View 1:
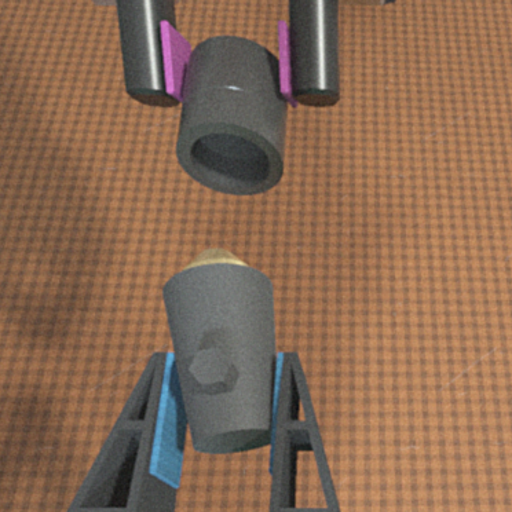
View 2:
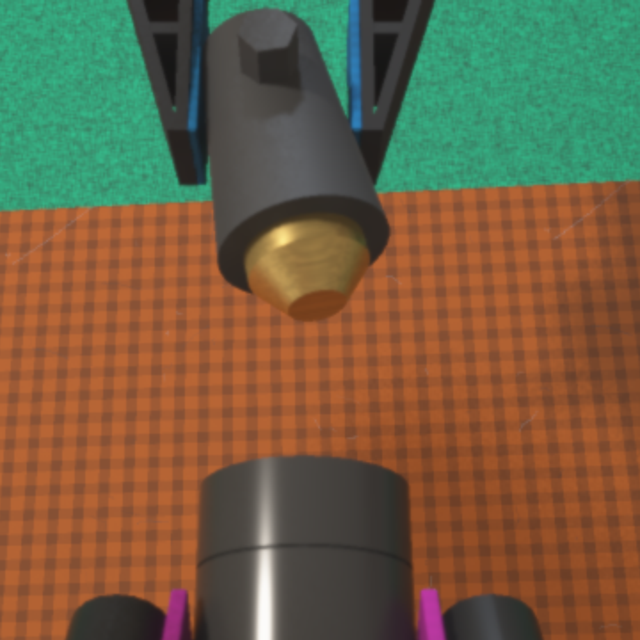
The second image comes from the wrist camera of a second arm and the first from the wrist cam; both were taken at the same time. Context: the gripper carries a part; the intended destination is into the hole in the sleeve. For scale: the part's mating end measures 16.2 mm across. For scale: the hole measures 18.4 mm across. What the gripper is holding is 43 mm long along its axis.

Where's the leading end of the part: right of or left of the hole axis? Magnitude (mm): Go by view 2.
Right, 1.6 mm
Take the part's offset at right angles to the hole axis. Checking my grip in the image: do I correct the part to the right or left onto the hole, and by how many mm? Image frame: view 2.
Left, 1.6 mm
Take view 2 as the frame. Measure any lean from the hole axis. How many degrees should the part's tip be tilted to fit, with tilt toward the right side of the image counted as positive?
-11°
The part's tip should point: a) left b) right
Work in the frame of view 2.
a
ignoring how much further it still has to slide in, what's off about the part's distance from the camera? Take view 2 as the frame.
it's too far
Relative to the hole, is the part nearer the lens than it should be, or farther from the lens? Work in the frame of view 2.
Farther
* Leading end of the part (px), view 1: x=214, y=258
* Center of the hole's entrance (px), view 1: x=230, y=162
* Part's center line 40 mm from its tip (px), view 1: x=236, y=429
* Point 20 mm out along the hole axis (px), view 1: x=223, y=235
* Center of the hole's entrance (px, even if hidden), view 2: x=304, y=492
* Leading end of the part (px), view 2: x=317, y=306
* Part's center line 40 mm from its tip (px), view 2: x=261, y=68
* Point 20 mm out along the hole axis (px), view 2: x=305, y=340
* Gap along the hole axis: 25.4 mm
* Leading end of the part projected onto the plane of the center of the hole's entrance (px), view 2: x=318, y=493
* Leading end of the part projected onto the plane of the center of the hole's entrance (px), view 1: x=224, y=164
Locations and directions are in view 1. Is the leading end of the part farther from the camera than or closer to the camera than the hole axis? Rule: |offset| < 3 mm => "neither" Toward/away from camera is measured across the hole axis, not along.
neither
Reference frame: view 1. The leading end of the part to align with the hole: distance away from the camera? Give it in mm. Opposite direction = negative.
-1.1
